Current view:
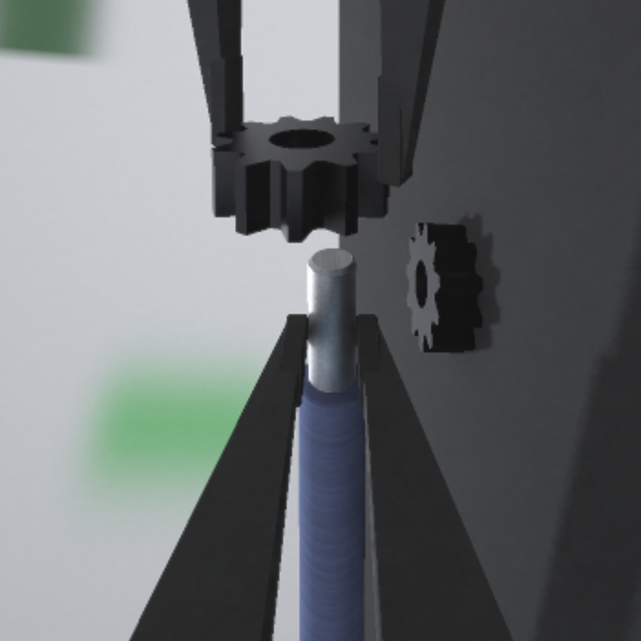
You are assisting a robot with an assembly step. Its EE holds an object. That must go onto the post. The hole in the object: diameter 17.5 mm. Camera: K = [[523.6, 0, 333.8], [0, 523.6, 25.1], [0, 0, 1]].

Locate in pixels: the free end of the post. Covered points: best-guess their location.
x=332, y=258
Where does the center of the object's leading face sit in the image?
x=302, y=198
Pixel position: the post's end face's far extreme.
x=331, y=248
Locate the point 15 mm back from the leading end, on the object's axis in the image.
x=302, y=143
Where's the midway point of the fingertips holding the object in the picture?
x=303, y=159
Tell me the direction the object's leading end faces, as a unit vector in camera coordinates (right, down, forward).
[0.00, 1.00, 0.08]
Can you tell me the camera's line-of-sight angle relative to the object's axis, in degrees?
67 deg
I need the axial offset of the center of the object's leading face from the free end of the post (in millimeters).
22.0 mm
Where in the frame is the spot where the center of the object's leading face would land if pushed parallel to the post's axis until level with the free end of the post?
x=302, y=277
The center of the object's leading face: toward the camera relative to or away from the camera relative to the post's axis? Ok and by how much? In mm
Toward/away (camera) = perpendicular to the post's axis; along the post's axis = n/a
toward, 9.3 mm
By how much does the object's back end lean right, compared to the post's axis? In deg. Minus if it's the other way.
0
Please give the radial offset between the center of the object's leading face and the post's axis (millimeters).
12.4 mm
